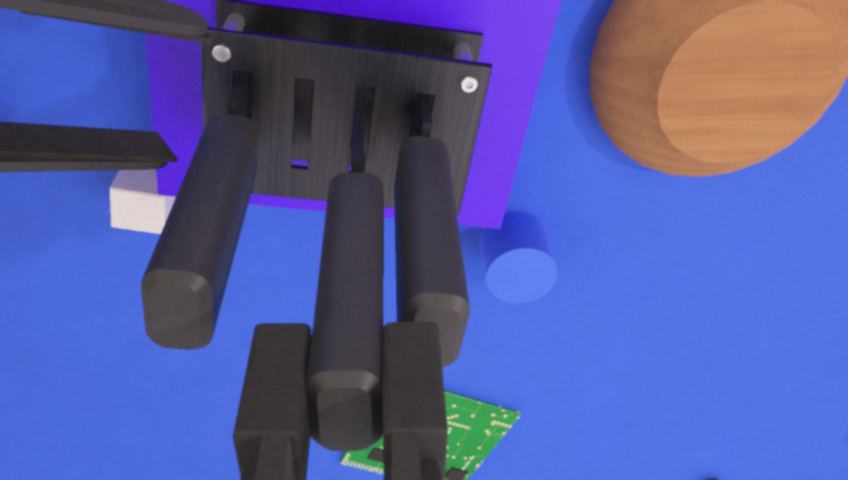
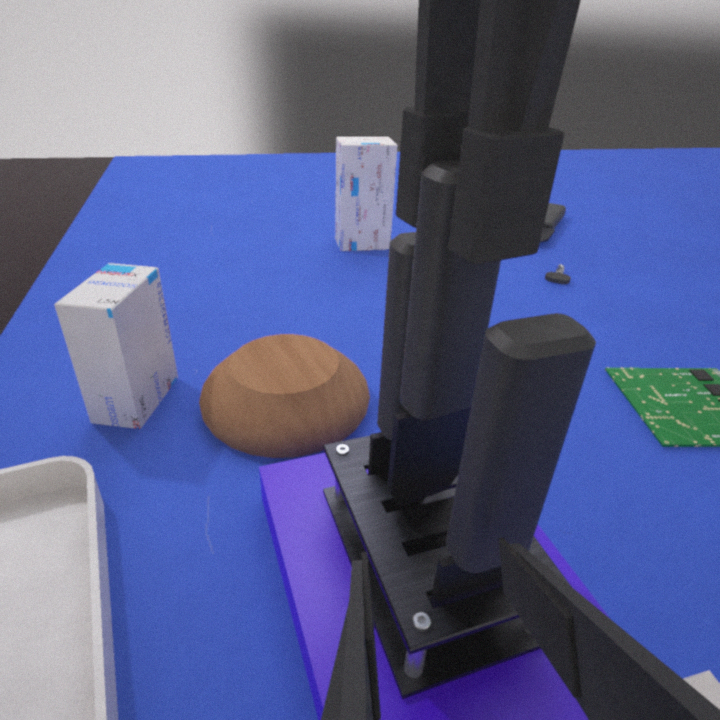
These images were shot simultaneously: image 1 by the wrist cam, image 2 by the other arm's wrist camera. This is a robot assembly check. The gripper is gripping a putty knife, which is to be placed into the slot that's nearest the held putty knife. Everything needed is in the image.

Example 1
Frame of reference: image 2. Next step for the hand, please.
Twist the putty knife 7° clockwise, as seen from its back end. Then guide it straight in.
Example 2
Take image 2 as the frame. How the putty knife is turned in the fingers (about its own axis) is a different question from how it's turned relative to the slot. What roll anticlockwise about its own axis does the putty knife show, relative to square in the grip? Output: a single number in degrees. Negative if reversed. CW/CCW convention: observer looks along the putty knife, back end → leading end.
0
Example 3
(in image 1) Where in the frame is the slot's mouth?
(360, 132)
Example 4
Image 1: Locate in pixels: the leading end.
(361, 130)
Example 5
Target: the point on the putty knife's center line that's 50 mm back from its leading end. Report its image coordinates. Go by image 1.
(355, 236)
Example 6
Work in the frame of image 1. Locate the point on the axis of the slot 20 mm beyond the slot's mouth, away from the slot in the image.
(358, 170)
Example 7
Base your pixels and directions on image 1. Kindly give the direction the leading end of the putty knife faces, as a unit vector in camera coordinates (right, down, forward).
[-0.04, -0.60, 0.80]
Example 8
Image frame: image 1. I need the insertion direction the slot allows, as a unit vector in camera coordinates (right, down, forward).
[-0.04, -0.60, 0.80]
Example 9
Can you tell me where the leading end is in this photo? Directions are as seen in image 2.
(423, 496)
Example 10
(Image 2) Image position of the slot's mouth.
(425, 496)
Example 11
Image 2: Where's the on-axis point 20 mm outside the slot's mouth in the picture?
(432, 449)
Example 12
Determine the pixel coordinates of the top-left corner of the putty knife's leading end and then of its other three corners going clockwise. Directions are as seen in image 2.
(398, 504), (445, 487), (447, 489), (400, 507)
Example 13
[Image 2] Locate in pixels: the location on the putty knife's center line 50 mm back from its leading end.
(442, 366)
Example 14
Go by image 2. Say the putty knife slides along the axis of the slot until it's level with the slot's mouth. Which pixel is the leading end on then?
(423, 497)
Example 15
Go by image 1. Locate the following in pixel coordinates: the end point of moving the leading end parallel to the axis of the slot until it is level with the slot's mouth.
(361, 130)
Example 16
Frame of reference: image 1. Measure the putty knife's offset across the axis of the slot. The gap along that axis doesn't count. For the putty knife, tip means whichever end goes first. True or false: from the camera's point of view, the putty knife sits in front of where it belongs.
True
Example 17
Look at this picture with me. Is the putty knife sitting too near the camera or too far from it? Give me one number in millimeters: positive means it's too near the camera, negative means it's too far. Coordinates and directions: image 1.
+0.8 mm
